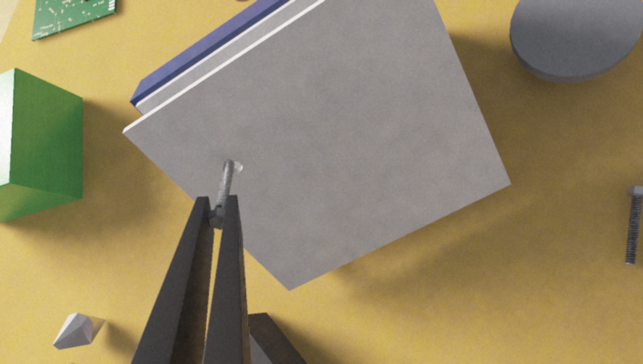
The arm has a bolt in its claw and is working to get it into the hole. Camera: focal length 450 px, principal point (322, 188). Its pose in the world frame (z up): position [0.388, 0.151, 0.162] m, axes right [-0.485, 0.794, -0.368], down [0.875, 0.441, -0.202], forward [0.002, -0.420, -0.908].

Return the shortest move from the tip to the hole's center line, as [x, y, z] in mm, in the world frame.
[1.2, 1.2, -2.4]

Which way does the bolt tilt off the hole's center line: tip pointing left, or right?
Right

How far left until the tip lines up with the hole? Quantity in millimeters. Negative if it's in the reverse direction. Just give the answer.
-1.8

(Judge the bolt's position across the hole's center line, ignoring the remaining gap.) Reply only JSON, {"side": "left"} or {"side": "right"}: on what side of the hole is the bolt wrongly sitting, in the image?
{"side": "left"}

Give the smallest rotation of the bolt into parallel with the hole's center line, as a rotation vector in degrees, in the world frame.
[-1, -2, 3]

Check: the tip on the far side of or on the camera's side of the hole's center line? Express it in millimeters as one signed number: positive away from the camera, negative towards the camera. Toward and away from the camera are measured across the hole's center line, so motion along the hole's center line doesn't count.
-2.4

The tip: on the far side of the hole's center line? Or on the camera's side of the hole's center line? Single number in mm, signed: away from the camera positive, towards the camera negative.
-2.4

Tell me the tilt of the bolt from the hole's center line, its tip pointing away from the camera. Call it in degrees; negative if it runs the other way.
-2.7

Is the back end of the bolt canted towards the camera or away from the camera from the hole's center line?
Away
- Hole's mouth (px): (235, 167)
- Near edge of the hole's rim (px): (236, 162)
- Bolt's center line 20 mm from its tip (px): (220, 211)
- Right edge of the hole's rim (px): (242, 168)
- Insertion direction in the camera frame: [-0.10, -0.60, 0.79]
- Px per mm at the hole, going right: 3.6
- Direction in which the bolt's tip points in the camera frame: [-0.05, -0.63, 0.77]
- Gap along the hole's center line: 1.8 mm
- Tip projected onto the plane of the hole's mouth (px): (230, 160)
